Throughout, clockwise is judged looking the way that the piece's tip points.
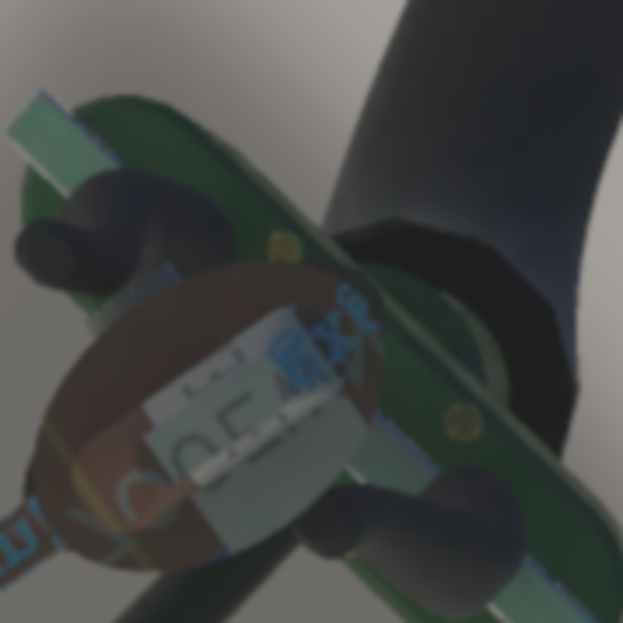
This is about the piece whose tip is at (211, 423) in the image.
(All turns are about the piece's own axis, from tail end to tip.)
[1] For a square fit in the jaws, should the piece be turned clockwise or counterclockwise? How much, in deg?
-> 11° clockwise

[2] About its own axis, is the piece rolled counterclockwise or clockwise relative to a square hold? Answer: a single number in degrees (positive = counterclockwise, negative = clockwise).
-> 11
